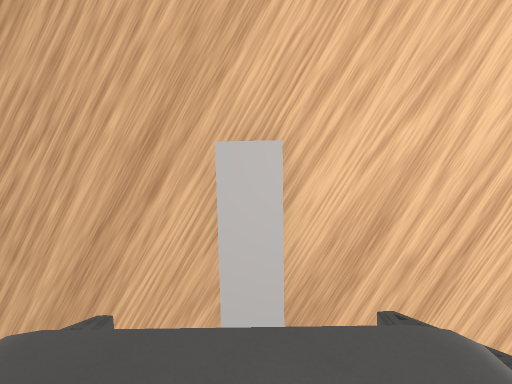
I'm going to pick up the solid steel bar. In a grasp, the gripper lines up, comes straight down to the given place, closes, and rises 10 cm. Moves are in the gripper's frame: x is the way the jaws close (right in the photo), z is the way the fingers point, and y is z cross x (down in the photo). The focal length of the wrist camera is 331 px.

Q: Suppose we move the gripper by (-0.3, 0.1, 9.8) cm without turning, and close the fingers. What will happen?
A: It's held firmly, and lifts cleanly.

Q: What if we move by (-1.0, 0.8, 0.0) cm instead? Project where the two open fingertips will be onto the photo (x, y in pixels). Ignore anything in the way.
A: (92, 341) and (352, 337)

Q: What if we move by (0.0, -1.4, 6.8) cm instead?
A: (163, 241) and (338, 238)

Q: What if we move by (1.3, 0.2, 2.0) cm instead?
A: (161, 303) and (390, 299)

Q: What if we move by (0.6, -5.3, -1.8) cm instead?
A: (93, 198) and (415, 190)
